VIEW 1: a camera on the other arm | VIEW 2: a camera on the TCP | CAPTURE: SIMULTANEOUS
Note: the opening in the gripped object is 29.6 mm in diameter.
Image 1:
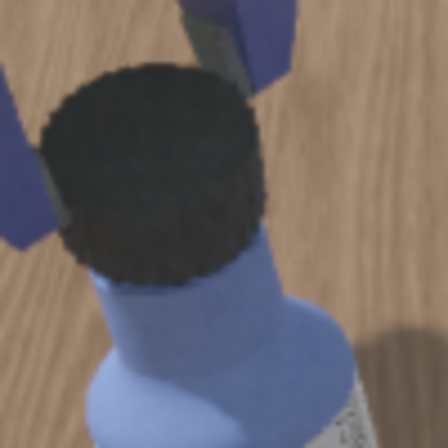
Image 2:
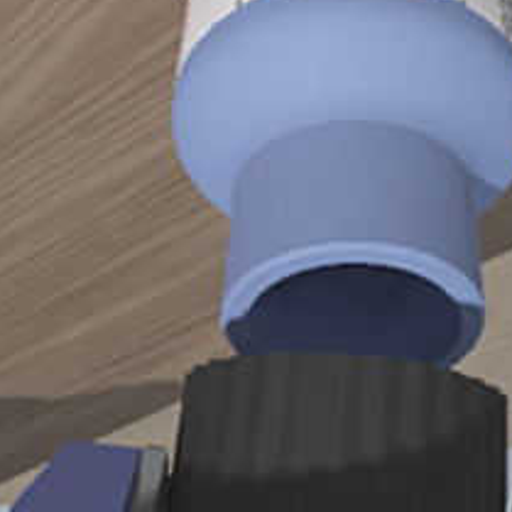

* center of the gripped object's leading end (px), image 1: (161, 206)
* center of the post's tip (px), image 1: (175, 241)
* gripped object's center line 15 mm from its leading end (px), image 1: (148, 138)
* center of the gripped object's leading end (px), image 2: (346, 392)
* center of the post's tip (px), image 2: (353, 327)
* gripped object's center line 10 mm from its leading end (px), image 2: (338, 499)
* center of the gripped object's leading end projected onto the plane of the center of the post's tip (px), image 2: (347, 330)
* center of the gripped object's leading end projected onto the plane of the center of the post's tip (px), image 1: (173, 244)
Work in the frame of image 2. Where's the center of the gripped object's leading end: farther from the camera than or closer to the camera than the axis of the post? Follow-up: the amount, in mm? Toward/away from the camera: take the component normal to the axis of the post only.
farther, 1 mm
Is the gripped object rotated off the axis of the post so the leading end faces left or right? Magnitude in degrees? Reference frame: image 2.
right, 4°
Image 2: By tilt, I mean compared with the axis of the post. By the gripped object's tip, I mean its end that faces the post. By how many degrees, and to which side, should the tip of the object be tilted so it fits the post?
4° to the left
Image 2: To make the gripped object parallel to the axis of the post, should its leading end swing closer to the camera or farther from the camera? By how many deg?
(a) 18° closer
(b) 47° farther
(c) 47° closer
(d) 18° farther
d
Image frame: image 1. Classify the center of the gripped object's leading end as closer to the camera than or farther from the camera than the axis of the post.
closer
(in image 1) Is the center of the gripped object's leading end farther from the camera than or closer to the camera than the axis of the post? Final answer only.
closer
